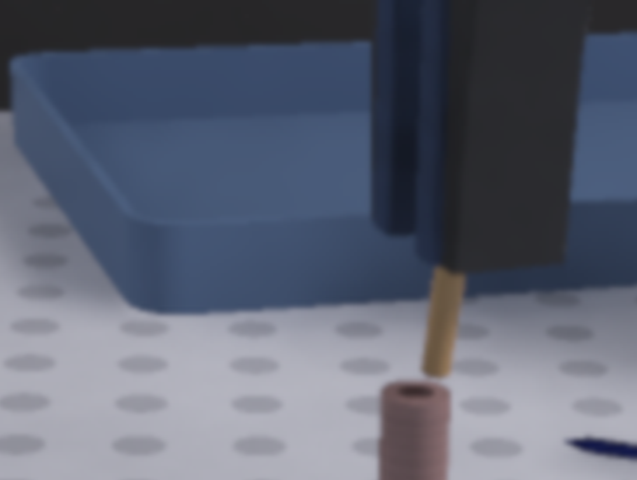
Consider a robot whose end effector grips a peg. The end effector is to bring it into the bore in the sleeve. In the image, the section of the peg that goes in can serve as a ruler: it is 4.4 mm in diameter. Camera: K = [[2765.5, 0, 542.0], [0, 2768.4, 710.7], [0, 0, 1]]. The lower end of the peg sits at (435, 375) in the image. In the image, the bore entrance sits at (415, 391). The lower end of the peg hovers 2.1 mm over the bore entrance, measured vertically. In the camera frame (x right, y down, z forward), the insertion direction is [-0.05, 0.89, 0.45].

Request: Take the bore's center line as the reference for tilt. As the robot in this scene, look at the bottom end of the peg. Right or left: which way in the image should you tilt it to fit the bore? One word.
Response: right

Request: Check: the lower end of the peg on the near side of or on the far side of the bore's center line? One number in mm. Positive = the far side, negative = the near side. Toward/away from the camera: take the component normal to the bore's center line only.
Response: +1

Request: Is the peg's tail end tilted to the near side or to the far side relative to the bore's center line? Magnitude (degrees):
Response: Far side, 3°

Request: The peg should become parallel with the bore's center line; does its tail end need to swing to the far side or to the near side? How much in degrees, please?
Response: Near side, 3°

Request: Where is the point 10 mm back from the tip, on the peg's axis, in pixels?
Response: (444, 308)

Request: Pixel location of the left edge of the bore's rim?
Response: (396, 391)

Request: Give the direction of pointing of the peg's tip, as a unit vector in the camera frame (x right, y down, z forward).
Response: [-0.15, 0.91, 0.39]

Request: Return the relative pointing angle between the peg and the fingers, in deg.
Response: 7°

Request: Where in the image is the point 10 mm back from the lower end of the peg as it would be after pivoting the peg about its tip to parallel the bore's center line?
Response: (437, 308)

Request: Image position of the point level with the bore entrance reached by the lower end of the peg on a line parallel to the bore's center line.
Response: (434, 389)
